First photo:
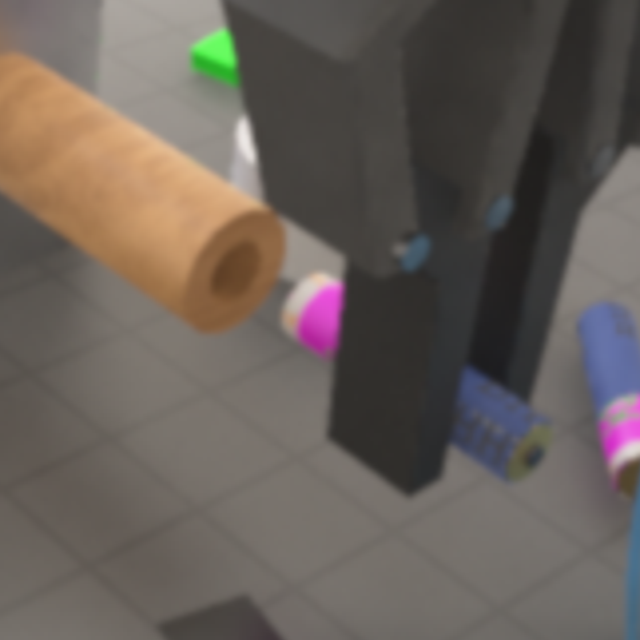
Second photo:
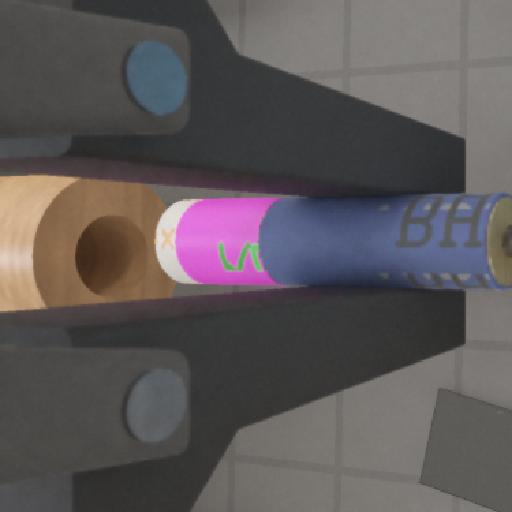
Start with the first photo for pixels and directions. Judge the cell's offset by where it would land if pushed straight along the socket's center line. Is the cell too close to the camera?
No.
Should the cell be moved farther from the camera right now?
No
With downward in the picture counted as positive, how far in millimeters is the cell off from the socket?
-2.0 mm
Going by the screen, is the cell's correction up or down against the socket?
The correction is down on the screen.
